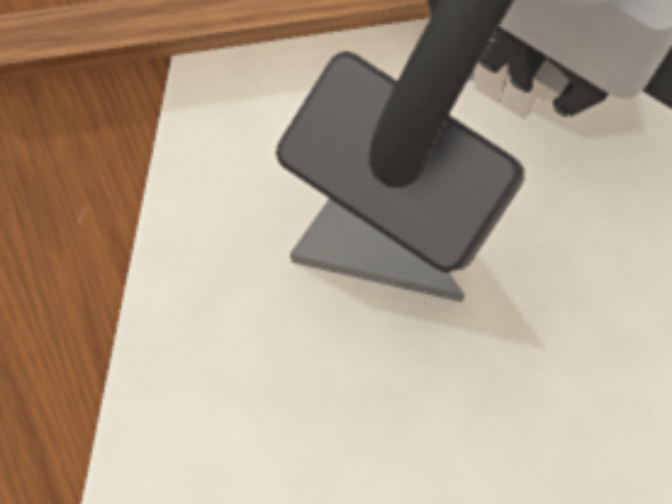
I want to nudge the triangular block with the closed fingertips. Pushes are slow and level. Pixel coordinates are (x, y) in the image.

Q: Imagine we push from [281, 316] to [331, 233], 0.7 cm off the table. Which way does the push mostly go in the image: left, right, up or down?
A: up

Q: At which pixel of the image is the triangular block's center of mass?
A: [372, 237]

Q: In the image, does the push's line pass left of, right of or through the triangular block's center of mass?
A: Left of it

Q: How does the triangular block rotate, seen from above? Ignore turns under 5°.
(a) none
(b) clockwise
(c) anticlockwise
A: b
